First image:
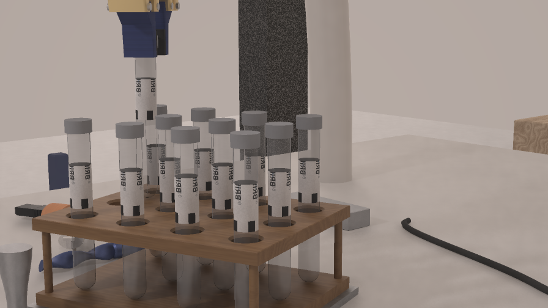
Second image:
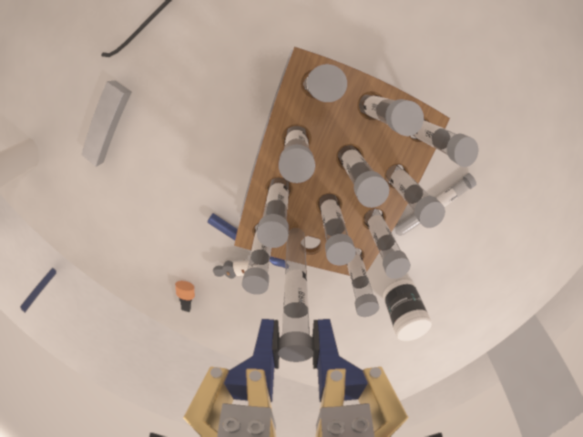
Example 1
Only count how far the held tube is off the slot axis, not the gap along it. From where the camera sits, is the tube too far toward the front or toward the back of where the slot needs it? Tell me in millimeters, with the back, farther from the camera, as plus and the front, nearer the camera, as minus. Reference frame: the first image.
+6.8 mm

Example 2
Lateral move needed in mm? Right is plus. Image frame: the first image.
-16.1 mm

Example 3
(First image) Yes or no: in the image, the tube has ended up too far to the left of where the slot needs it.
No
